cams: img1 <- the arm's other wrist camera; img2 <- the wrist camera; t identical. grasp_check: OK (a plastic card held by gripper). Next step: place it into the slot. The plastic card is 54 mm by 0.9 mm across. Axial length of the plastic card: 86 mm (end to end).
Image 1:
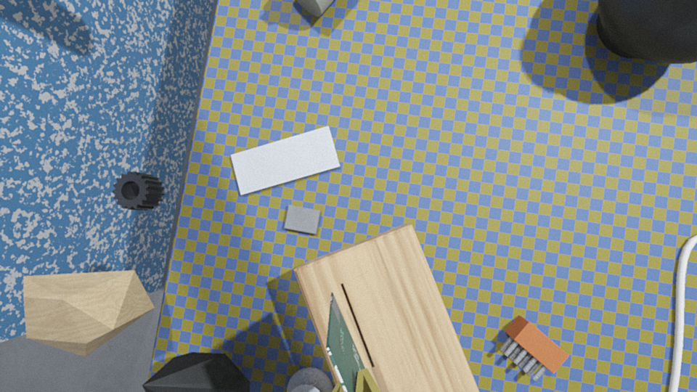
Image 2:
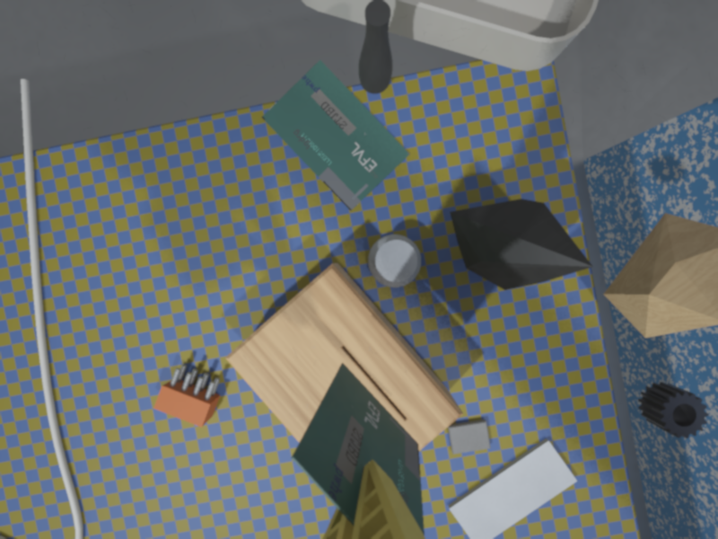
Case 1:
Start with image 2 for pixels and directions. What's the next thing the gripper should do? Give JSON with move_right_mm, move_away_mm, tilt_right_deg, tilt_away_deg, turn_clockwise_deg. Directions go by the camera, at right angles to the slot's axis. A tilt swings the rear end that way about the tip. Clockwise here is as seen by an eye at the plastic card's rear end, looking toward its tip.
{"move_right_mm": -2.1, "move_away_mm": -1.1, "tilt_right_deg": 6, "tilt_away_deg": -2, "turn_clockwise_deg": 2}
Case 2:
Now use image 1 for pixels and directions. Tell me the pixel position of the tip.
(351, 337)
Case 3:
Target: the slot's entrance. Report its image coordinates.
(357, 325)
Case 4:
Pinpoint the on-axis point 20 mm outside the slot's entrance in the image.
(355, 335)
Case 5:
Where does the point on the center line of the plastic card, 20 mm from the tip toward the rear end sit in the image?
(353, 351)
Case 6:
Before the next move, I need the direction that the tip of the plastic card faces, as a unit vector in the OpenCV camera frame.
[-0.03, 0.07, 1.00]
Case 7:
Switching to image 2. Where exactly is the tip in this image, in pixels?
(379, 403)
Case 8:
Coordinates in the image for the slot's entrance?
(374, 383)
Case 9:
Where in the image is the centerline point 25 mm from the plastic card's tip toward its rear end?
(375, 426)
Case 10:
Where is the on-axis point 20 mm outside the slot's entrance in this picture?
(375, 395)
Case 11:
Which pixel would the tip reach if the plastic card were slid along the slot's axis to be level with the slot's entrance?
(378, 384)
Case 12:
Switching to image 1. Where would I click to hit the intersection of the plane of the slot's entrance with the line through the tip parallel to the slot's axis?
(354, 322)
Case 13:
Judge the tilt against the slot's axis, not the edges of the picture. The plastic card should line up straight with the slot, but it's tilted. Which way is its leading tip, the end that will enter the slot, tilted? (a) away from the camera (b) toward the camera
a
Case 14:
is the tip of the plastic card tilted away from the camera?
yes
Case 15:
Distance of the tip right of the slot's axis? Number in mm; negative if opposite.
-2
